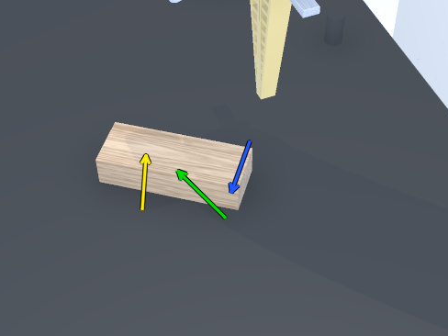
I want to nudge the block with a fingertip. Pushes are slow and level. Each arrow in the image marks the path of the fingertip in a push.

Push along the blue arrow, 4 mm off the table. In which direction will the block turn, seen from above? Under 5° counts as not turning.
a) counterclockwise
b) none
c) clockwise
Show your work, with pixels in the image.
The push goes from (249, 141) to (231, 191).
In the image, it goes mostly down.
The center of mass is at (175, 165). Projected to the push's height, it's at (175, 172).
The push's line passes right of the center of mass.
Pushing down, right of the center of mass, turns it clockwise.
Answer: c
